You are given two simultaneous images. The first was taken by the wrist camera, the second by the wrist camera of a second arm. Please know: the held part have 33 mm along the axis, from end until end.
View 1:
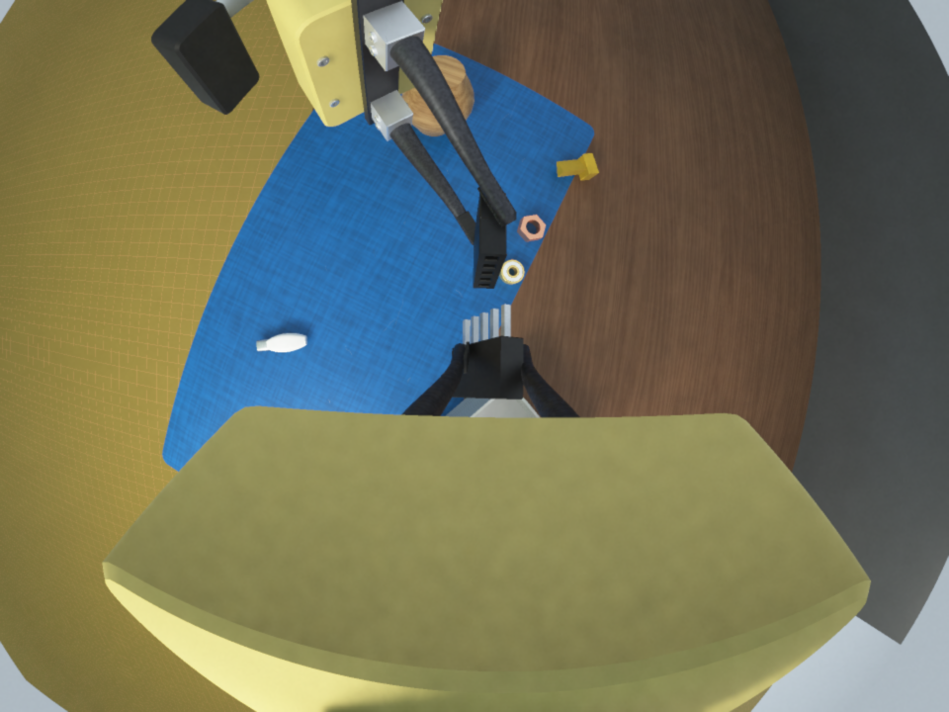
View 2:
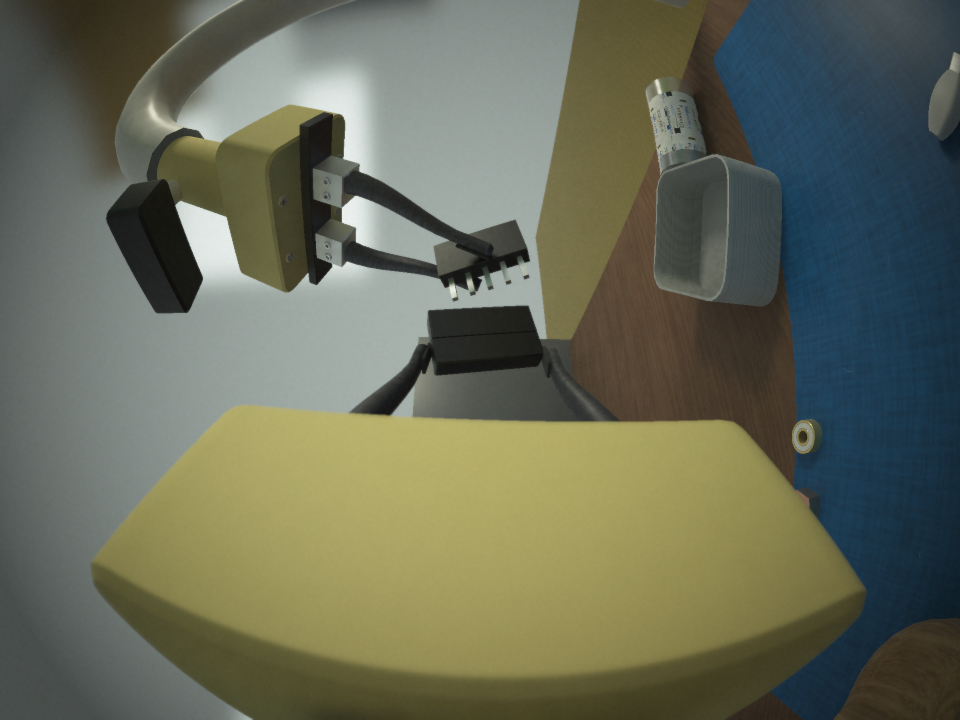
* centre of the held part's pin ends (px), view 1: (484, 313)
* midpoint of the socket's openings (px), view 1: (487, 273)
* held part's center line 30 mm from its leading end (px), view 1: (483, 390)
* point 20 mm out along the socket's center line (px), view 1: (487, 325)
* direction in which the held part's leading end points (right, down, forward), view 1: [0.02, -0.99, 0.10]
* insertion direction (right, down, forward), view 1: [0.02, -0.99, 0.10]
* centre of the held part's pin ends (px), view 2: (490, 288)
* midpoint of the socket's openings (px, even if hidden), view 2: (478, 314)
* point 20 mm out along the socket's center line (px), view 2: (469, 278)
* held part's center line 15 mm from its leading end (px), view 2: (483, 263)
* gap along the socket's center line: 13.7 mm
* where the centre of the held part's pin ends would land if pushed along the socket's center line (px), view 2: (497, 312)
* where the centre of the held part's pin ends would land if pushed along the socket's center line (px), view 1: (484, 279)
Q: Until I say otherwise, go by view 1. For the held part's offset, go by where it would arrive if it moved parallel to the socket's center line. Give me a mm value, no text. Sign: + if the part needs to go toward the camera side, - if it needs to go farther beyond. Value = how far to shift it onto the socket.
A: 7.9
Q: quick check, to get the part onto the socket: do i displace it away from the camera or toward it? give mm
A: toward the camera, 7.9 mm
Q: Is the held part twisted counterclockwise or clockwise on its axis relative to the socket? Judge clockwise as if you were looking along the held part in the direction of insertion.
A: clockwise
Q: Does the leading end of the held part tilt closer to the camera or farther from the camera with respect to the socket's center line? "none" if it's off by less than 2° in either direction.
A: none
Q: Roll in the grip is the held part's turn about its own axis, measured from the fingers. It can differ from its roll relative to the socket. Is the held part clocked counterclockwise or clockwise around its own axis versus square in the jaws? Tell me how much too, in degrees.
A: clockwise, 29.2°
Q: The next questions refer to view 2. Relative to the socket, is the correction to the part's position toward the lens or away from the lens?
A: Toward the lens
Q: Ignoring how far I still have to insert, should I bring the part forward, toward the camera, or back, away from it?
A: I should bring it forward.
